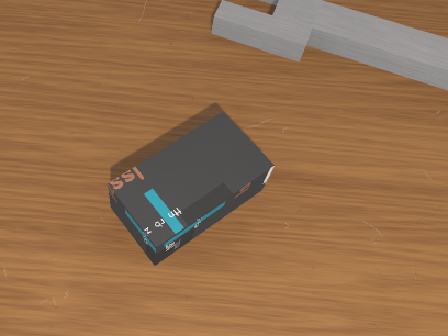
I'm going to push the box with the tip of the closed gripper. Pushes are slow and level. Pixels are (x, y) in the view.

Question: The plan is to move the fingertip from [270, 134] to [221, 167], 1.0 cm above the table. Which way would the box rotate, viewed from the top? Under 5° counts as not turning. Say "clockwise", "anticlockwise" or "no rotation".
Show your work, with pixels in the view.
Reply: In the view, it goes mostly left.
The center of mass is at [189, 187].
The push's line passes through the center of mass.
Pushing left, through the center of mass, slides it with almost no turn.
Answer: no rotation
